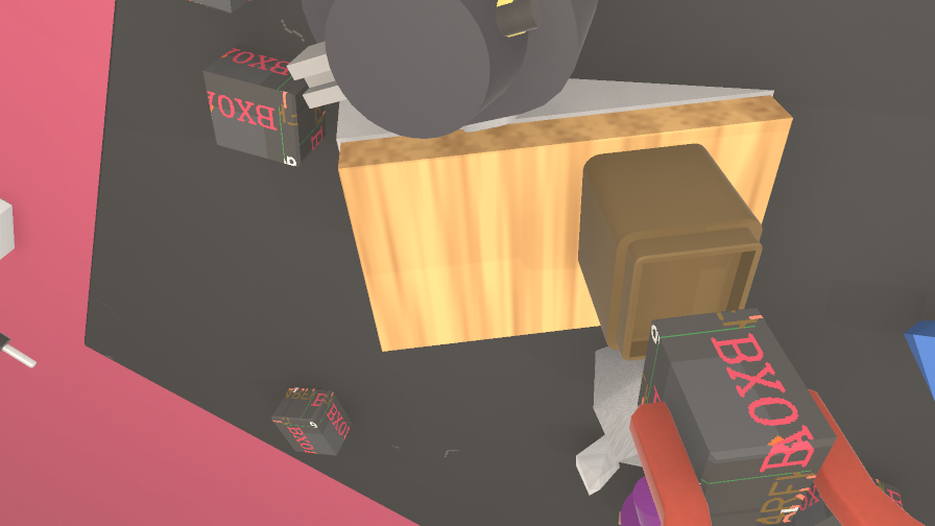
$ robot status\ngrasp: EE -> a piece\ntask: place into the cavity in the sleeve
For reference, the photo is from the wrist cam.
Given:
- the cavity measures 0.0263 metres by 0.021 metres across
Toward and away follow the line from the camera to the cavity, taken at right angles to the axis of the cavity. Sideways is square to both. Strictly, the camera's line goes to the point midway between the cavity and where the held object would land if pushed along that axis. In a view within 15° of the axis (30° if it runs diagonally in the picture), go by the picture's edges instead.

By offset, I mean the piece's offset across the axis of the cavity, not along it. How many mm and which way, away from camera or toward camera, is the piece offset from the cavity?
3.9 mm toward the camera.
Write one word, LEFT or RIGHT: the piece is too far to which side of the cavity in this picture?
LEFT
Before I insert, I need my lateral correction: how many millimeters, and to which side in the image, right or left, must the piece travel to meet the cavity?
3.3 mm, right
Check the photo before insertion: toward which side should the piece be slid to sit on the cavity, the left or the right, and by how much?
The right, 3.3 mm
